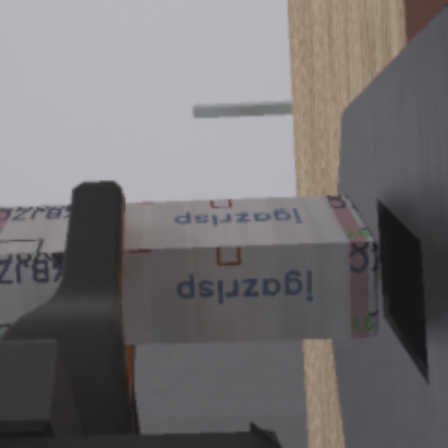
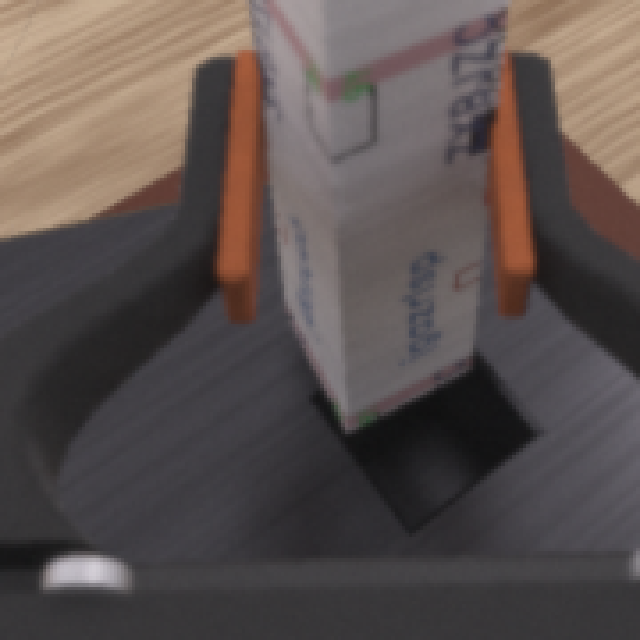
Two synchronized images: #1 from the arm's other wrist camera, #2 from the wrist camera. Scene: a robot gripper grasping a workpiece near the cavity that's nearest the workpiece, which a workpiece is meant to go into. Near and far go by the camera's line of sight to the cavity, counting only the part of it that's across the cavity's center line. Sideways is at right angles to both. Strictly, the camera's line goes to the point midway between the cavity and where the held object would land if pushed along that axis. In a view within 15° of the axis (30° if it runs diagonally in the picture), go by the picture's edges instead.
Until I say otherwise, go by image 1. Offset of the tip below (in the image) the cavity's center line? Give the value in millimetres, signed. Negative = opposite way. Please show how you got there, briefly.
Tip at (365,261), cavity at (400,282)
Gap along the axis ≈ 2.8 mm
Pushed straight in, it lands at (381,260)
Its miss has a component of 22.3 px up in the image
Scale that way ≈ 6.77 px/mm
Offset = 22.3 / 6.77 = 3.3 mm
Answer: -3.3

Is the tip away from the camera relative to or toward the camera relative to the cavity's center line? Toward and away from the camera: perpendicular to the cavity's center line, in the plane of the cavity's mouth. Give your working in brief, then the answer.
Image 1: tip at (365,261), cavity at (400,282)
Image 2: tip at (377,346), cavity at (426,413)
Let g be the gap along the axis, d the offset away from image 1's camera, and s the offset downward in image 1
s ≈ -3.3 mm
In image 1 it looks 5.1 mm out along the axis: 0.96 g + 0.28 d = 5.1
In image 2 it looks -6.3 mm across the axis (right is positive): -0.9 d - 0.44 s = -6.3
Solving: g = 2.8 mm, d = 8.6 mm
Answer: away

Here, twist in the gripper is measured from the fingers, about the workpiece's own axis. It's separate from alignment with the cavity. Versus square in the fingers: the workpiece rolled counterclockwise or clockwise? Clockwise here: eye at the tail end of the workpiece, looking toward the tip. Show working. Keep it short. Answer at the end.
Across its tip, its midline runs from (364,221) to (365,300)
Square in the fingers, that would run from (370,235) to (360,285)
So it's rolled about 27° counterclockwise
Answer: counterclockwise

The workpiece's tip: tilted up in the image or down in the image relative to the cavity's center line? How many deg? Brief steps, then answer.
Tip at (365,261)
50 mm back along its center line: (74,271)
If it were straight, that would be at (74,271)
The difference has a component of 0.0 px up in the image
At about 6.31 px/mm, that's 0.0 / 6.31 = 0.0 mm
Its tail end leans asin(0.0 / 50) = 0° that way
Answer: 0°

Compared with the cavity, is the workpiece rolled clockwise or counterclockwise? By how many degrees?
clockwise, 8°
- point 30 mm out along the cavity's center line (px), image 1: (208,288)
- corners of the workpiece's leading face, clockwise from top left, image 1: (352,201), (378,243), (379,328), (353,276)
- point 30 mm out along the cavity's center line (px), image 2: (432,285)
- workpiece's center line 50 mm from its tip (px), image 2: (373,87)
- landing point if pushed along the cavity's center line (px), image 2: (378,357)

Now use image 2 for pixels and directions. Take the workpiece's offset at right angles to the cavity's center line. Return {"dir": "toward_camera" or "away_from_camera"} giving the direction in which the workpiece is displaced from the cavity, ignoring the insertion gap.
{"dir": "away_from_camera"}

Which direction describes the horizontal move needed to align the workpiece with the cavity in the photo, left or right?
Right

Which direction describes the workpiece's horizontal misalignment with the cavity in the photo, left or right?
Left
